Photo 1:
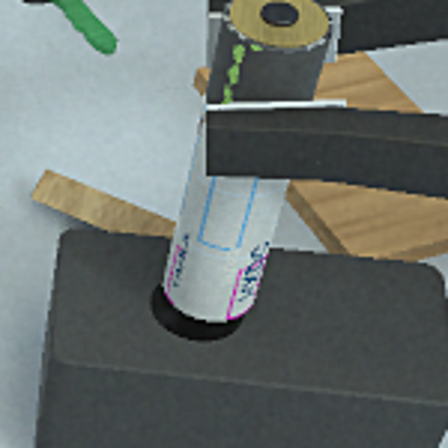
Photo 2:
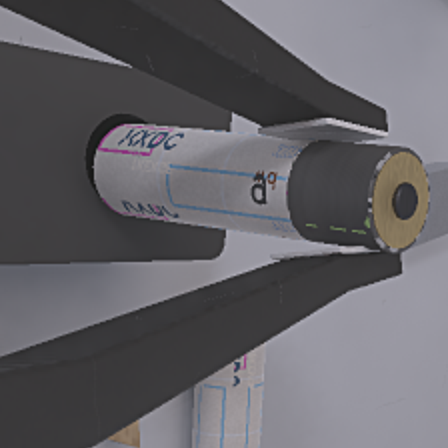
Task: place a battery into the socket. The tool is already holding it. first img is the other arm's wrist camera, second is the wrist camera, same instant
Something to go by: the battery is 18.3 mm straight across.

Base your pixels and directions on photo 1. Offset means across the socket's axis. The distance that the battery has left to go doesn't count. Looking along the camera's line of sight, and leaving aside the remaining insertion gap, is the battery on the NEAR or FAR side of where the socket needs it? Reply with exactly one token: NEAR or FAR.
FAR
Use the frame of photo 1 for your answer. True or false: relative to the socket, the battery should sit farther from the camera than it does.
False
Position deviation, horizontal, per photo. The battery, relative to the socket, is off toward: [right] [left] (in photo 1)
Right
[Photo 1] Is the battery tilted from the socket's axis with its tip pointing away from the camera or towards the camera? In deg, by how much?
0.8° towards
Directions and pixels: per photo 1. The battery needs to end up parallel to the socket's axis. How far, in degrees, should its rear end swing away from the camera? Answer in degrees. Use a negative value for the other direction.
-0.8
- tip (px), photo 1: [208, 290]
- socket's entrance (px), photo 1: [196, 307]
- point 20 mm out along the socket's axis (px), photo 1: [215, 236]
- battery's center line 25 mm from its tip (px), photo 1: [232, 196]
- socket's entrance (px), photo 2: [126, 161]
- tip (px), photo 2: [131, 169]
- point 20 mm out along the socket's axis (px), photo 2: [199, 167]
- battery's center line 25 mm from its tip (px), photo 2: [225, 180]
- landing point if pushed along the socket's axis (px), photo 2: [118, 168]
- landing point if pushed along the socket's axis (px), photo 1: [205, 302]
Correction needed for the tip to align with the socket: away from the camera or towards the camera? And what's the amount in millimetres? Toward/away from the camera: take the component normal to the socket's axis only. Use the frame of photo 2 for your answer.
2 mm away
